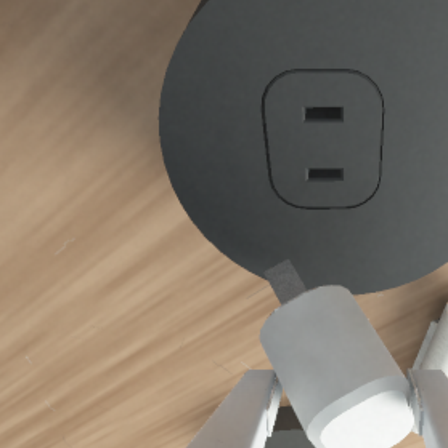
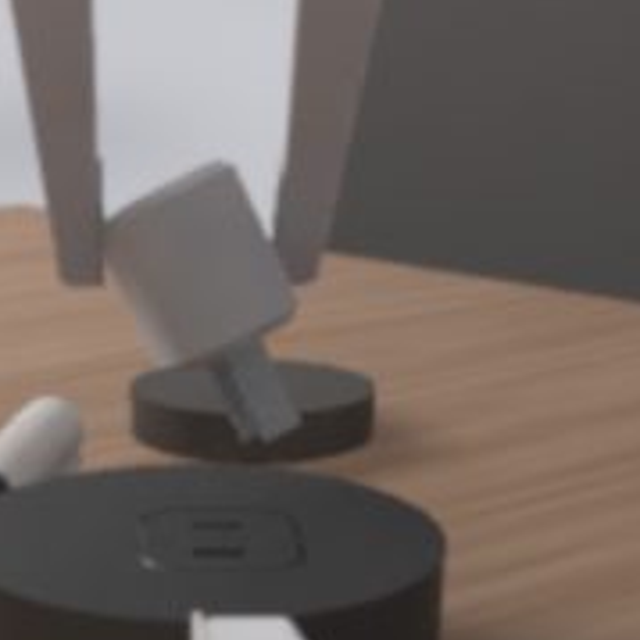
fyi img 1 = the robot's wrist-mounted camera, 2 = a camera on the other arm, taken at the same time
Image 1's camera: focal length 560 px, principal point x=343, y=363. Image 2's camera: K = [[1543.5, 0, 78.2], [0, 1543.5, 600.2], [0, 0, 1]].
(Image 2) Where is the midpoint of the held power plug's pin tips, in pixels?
x=272, y=434
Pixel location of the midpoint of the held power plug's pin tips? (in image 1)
x=285, y=282
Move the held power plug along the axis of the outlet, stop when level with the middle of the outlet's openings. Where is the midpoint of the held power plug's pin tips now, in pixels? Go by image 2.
x=270, y=481
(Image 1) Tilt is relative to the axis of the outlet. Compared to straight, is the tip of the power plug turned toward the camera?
Yes
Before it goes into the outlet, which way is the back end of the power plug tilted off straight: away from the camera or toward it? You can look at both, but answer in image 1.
The back end is tilted 5° away from the camera.
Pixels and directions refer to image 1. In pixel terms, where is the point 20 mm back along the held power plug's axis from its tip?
x=321, y=346
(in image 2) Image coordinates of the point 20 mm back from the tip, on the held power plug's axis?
x=218, y=322
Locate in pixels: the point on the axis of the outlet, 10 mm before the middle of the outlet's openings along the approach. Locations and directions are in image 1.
x=322, y=171
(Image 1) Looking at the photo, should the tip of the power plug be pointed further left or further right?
It should be pointed further right.
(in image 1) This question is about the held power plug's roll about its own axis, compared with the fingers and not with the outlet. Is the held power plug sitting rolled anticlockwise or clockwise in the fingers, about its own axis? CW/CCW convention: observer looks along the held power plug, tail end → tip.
anticlockwise
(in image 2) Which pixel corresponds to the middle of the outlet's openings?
x=219, y=538
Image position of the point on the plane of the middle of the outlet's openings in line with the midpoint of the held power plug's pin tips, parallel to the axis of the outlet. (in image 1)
x=287, y=261
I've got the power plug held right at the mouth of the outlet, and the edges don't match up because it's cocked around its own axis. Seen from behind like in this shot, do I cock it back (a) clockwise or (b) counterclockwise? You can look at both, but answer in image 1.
a
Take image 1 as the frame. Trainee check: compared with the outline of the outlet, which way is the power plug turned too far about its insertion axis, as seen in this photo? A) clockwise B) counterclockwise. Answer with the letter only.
B
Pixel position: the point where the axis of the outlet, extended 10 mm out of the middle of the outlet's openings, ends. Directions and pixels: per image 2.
x=220, y=472
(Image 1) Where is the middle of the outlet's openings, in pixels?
x=323, y=145
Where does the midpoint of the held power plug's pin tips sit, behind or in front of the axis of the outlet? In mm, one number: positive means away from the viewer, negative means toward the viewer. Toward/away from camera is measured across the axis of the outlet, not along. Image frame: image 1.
30
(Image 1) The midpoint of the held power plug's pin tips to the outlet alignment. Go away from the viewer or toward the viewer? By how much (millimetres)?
toward, 30 mm
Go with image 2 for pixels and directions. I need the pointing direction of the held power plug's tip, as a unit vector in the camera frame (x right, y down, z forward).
[0.45, 0.88, 0.17]
